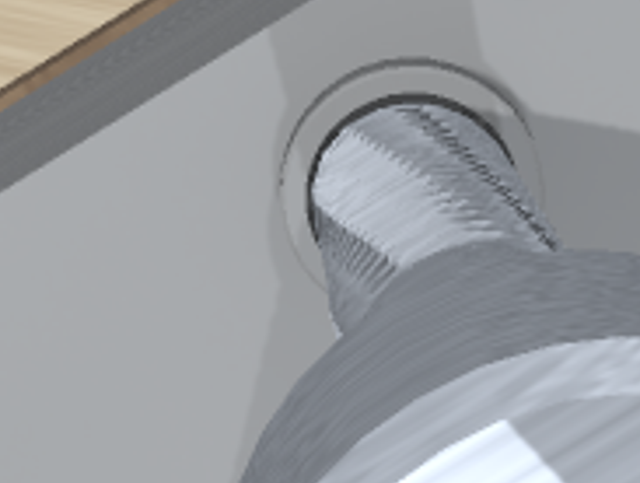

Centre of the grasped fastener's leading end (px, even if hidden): (412, 199)
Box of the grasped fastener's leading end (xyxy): [320, 108, 504, 289]
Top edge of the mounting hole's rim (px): (413, 92)
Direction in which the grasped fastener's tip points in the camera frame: [-0.06, -0.13, 0.99]
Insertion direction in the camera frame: [-0.01, -0.14, 0.99]
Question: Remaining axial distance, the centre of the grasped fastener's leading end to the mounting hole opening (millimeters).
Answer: Can't tell exactly from nearly end-on: roughly 0 to 7 mm. A side view would help.
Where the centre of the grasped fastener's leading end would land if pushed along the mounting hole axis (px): (412, 197)
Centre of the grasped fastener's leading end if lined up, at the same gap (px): (412, 199)
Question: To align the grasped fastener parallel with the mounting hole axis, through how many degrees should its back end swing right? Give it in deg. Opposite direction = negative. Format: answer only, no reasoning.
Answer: -3
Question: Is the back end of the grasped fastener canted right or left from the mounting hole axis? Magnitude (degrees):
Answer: Right, 3°
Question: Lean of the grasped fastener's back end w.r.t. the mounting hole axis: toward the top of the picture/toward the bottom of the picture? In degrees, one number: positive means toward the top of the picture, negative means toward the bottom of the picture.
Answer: 1
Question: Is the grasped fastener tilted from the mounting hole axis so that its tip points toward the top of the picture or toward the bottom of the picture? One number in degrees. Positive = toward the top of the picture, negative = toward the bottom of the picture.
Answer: -1
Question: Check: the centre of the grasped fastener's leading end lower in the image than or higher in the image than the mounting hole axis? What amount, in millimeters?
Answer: 0.0 mm
